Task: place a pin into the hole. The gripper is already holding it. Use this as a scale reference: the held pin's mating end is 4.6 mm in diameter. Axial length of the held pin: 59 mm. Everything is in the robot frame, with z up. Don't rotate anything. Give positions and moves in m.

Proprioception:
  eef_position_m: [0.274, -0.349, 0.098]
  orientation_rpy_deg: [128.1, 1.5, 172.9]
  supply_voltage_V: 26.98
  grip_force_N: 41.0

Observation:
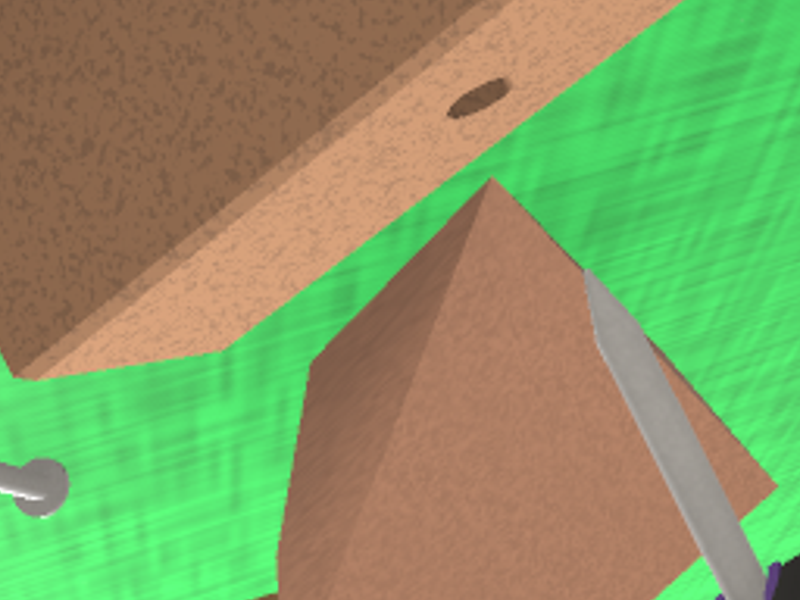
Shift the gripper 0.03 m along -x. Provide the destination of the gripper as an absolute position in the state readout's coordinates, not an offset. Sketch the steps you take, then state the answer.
Now at [0.274, -0.349, 0.098]
Move by [-0.030, 0.000, 0.000]
x: 0.274 - 0.030 = 0.244
y: -0.349 + 0.000 = -0.349
z: 0.098 + 0.000 = 0.098
So: [0.244, -0.349, 0.098]
